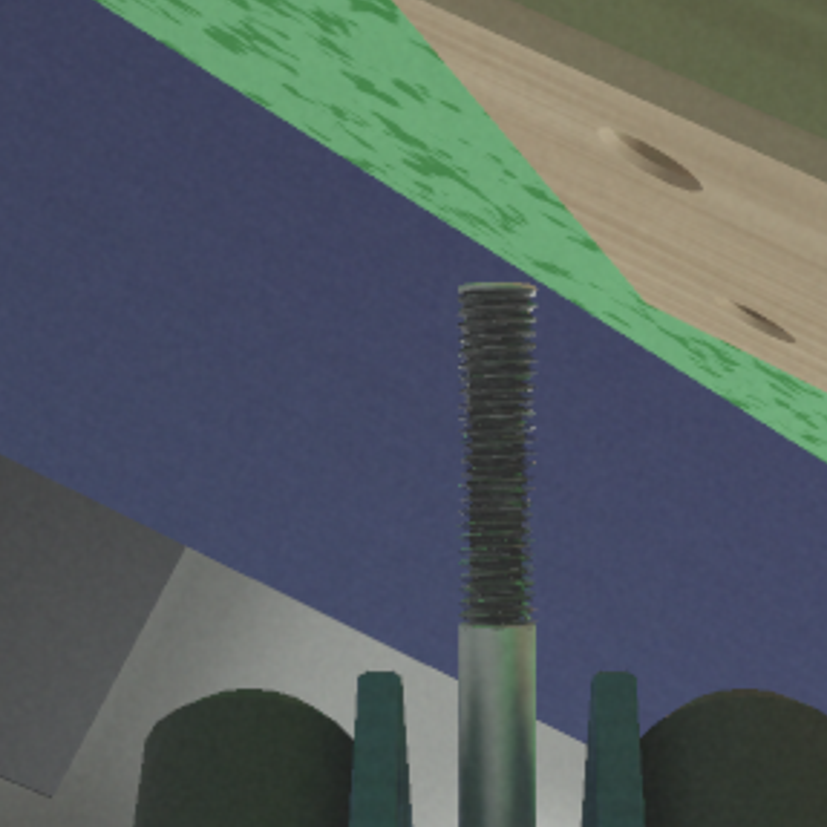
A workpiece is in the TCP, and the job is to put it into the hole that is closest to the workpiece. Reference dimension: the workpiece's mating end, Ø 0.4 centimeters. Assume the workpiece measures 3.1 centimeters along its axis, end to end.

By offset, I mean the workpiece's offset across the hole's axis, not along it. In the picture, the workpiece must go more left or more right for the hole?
More right
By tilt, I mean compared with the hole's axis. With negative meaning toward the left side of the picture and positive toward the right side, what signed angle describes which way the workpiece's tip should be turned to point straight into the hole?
+29°
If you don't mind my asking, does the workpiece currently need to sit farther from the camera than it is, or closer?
farther
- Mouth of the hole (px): x=649, y=160
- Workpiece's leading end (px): x=497, y=286
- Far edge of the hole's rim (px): x=644, y=168
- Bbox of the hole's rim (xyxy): [606, 133, 693, 186]
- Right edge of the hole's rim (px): x=693, y=185
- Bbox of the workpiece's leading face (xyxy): [456, 281, 538, 291]
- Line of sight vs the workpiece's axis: 84 degrees
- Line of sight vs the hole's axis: 78 degrees
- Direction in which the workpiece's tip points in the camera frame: [0.00, -0.99, -0.12]
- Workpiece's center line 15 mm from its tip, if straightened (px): x=350, y=558
